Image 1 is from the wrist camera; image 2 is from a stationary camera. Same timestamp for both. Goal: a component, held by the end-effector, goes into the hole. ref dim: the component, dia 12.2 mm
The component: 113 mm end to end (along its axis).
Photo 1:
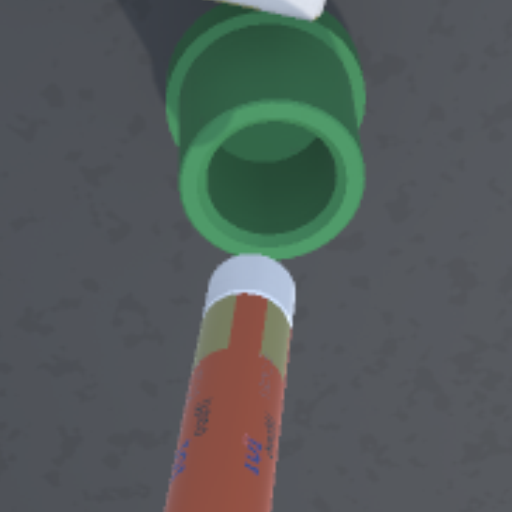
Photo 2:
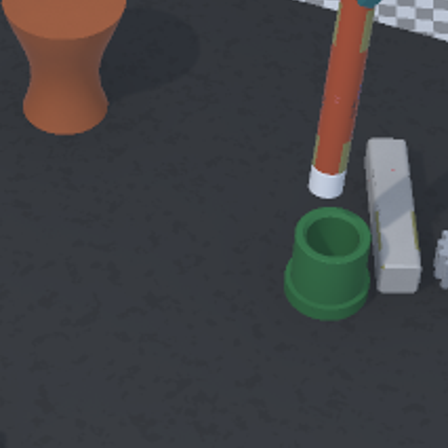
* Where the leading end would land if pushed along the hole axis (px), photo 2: (320, 228)
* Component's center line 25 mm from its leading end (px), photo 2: (335, 132)
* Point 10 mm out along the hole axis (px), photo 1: (274, 223)
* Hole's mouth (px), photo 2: (333, 234)
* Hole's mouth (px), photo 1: (271, 184)
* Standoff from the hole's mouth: 20.2 mm
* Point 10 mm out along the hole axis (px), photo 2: (335, 215)
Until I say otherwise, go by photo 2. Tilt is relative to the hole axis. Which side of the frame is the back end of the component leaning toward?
Right
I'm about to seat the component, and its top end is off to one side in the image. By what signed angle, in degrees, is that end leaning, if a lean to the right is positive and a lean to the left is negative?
2°
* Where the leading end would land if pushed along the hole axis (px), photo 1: (247, 208)
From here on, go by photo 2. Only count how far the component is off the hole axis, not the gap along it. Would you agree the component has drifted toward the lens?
No
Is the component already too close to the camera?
No
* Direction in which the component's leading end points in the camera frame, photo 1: [0.12, -0.64, 0.76]
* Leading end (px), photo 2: (325, 189)
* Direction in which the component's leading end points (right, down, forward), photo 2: [-0.14, 0.82, 0.55]
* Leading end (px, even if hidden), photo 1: (252, 288)
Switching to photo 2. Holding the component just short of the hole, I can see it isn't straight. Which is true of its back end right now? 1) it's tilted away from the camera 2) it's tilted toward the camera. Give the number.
1
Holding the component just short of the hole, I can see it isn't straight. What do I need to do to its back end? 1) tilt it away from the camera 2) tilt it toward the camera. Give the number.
2
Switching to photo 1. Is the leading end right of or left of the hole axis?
Left
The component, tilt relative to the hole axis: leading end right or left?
Right
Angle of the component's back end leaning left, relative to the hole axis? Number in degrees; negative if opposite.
+6
